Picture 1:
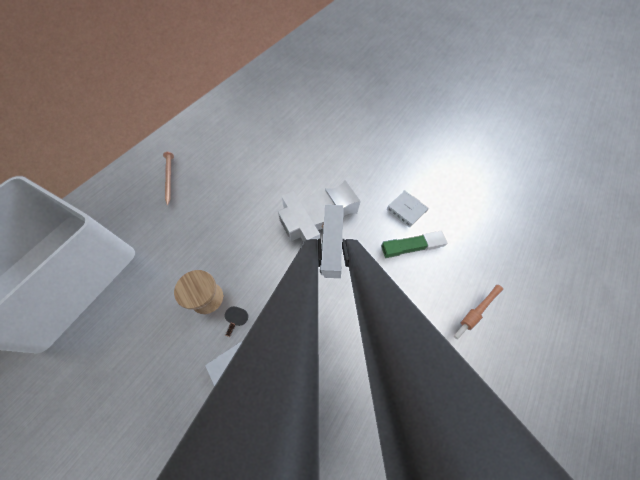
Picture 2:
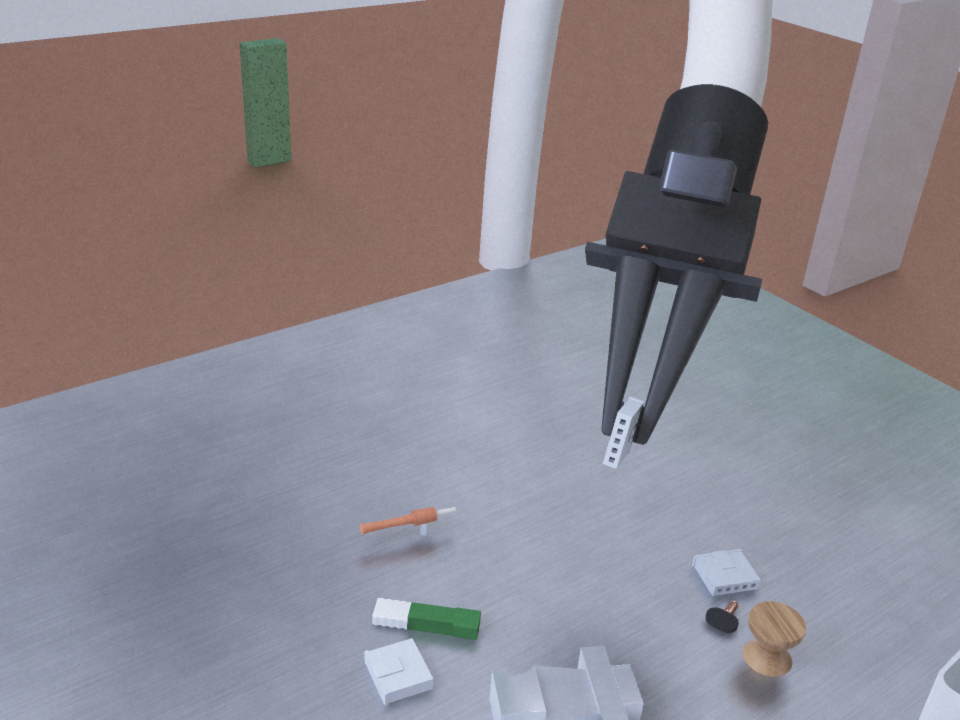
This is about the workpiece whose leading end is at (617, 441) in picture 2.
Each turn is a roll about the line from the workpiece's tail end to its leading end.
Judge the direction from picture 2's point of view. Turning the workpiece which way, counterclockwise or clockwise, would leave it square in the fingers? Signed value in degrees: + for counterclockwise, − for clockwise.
4
